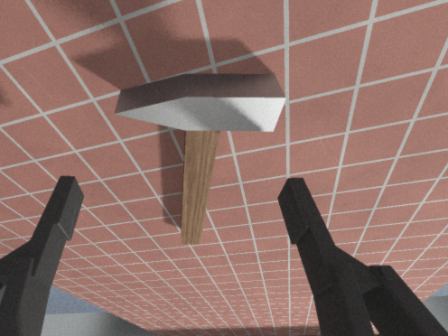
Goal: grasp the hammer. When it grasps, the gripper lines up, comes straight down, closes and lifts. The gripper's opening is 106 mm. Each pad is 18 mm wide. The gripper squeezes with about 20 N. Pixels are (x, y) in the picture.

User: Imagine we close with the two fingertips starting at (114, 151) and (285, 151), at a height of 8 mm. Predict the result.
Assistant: It's held firmly, and lifts cleanly.
